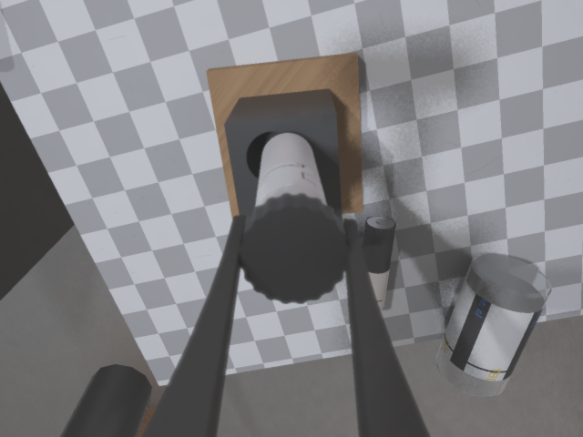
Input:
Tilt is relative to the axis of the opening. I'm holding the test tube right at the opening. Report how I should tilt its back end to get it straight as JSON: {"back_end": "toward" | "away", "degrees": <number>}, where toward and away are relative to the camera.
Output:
{"back_end": "away", "degrees": 3.8}

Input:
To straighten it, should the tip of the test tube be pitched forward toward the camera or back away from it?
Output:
The tip should be pitched forward toward the camera.

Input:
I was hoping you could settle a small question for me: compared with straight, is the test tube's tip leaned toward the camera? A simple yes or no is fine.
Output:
No

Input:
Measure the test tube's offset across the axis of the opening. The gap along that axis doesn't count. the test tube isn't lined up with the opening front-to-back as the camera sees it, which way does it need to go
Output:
back, away from the camera

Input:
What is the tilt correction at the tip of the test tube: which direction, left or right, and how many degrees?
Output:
Right, 2.2°

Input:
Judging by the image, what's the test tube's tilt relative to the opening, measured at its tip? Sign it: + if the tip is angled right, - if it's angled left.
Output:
-2.2°

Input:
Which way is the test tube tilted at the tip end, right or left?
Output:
Left

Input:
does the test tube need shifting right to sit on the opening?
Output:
no

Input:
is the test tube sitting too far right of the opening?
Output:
yes
